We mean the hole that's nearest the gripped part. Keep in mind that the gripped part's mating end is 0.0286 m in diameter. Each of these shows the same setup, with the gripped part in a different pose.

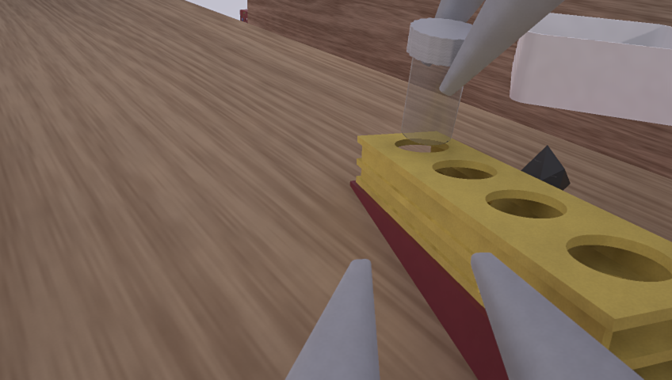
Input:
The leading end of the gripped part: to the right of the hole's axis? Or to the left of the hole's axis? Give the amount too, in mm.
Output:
1.9 mm right
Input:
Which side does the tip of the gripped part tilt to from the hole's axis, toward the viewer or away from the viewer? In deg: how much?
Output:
14° away
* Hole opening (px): (421, 145)

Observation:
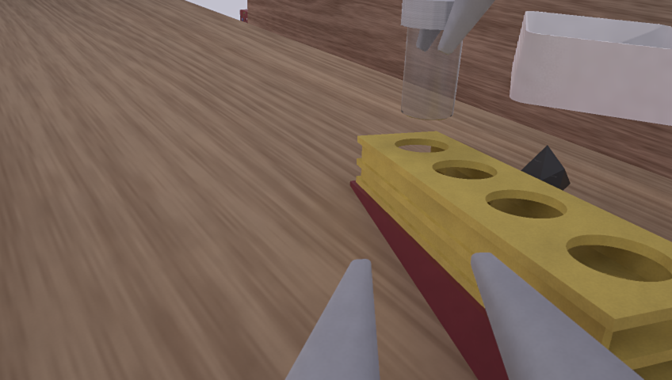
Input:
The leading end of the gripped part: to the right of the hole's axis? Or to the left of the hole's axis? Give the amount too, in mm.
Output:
1.3 mm right
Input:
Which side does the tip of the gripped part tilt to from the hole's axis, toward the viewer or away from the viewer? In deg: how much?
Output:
5° away
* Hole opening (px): (421, 145)

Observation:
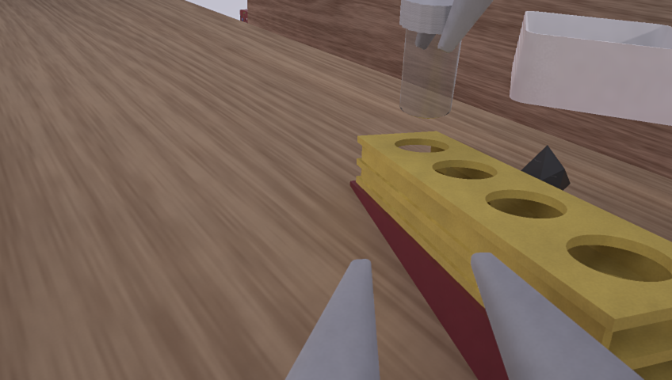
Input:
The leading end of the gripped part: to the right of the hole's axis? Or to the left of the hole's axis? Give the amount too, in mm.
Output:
0.1 mm right
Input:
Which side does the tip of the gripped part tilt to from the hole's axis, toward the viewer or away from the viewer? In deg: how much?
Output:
13° away
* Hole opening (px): (421, 145)
